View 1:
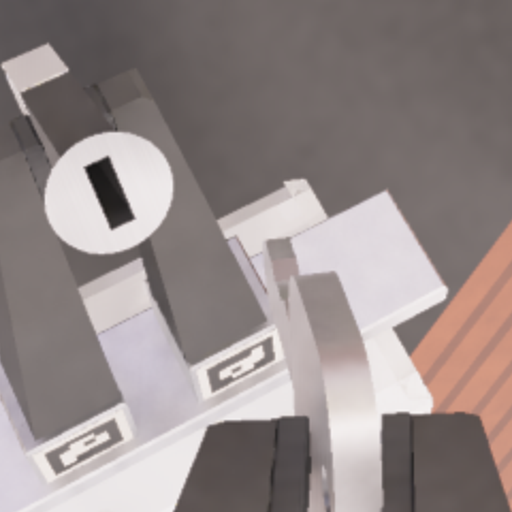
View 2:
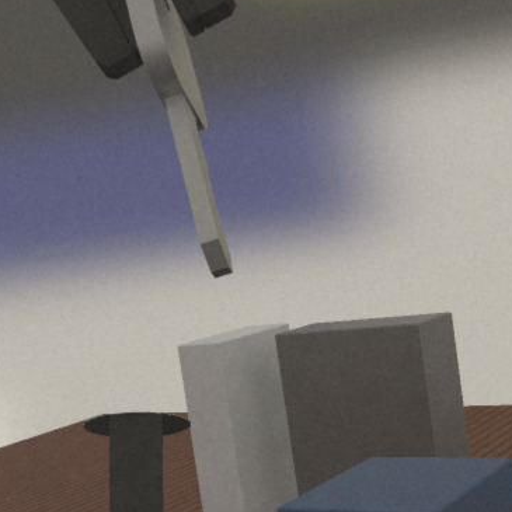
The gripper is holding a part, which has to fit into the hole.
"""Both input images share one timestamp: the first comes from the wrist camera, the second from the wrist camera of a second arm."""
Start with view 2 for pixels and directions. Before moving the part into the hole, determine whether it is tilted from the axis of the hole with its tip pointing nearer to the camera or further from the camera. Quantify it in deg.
Nearer, 2 degrees

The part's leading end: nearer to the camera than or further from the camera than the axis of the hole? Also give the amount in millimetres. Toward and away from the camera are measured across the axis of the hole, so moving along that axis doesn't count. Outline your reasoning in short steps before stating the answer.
View 2: tip at [222, 272], hole at [137, 425]
View 1: tip at [274, 250], hole at [109, 193]
Let g be the gap along the axis, d the offset away from view 2's camera, and s the offset to the right in view 2
s ≈ 11.3 mm
In view 2 it looks 19.5 mm out along the axis: 0.97 g - 0.24 d + 0.01 s = 19.5
In view 1 it looks 14.0 mm out along the axis: 0.4 g - 0.9 d + 0.16 s = 14.0
Solving: g = 18.7 mm, d = -5.2 mm
Answer: Nearer, 5.2 mm

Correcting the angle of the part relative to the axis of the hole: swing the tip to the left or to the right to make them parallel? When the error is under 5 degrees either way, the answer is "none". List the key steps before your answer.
Tip at [222, 272]
30 mm back along its center line: [173, 79]
If it were straight, that would be at [214, 71]
The difference has a component of 41.3 px to the left
At about 7.21 px/mm, that's 41.3 / 7.21 = 5.7 mm
Its back end leans asin(5.7 / 30) = 11° that way, so its tip points to the right
Answer: Left

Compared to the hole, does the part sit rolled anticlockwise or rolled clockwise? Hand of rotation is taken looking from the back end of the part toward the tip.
Clockwise

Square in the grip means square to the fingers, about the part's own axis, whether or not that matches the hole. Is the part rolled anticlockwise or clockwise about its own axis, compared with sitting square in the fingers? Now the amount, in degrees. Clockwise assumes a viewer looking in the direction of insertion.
Anticlockwise, 1 degree
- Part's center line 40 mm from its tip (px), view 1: [341, 464]
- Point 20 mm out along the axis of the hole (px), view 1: [156, 261]
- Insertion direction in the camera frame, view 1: [-0.44, -0.22, 0.87]
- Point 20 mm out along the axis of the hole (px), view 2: [136, 279]
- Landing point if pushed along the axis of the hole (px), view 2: [227, 413]
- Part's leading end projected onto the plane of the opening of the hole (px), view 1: [221, 189]

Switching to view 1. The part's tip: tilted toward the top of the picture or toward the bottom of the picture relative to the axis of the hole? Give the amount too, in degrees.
Up, 2 degrees

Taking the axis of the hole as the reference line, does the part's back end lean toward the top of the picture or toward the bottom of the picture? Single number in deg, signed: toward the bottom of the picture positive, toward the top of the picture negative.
2
